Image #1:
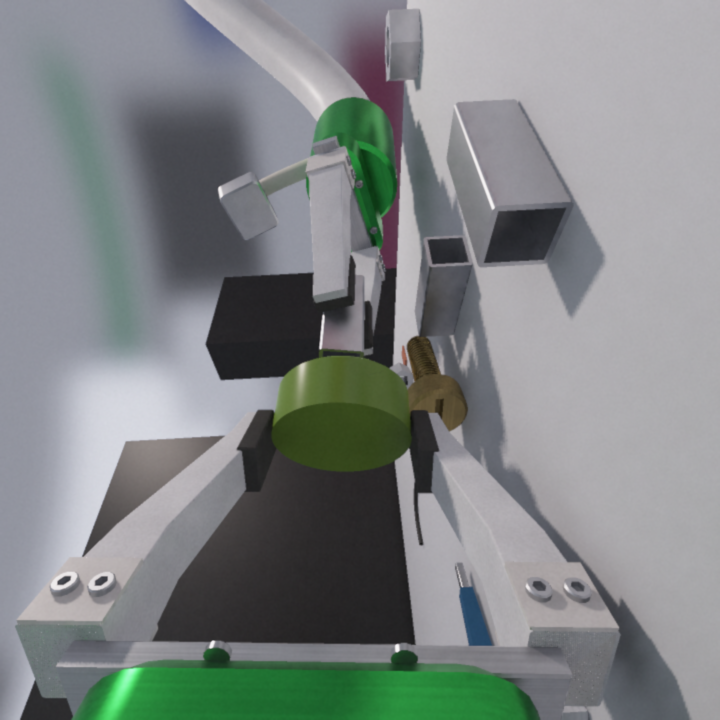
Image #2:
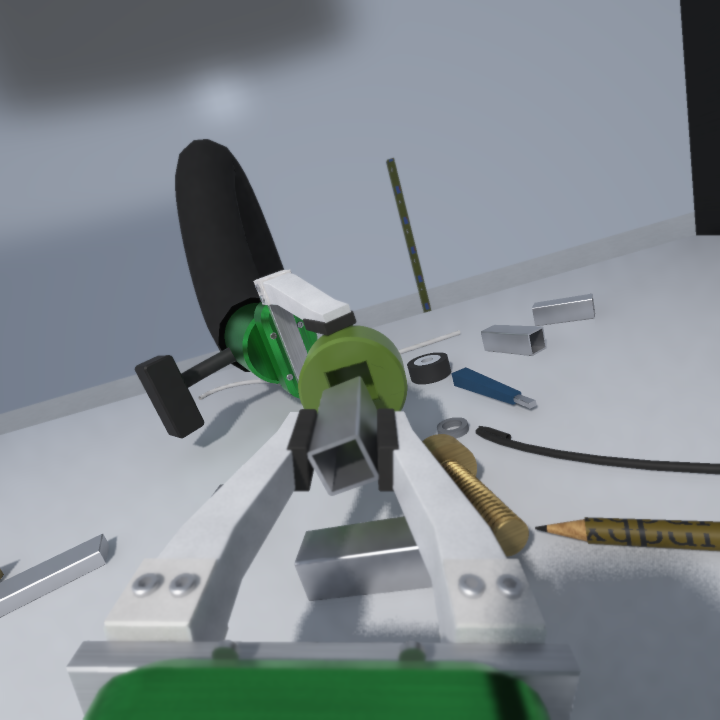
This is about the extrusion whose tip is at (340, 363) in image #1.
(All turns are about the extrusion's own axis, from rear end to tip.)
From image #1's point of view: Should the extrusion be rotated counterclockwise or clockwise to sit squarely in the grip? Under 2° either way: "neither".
counterclockwise
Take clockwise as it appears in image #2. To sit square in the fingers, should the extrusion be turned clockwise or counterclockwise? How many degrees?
clockwise, 23°
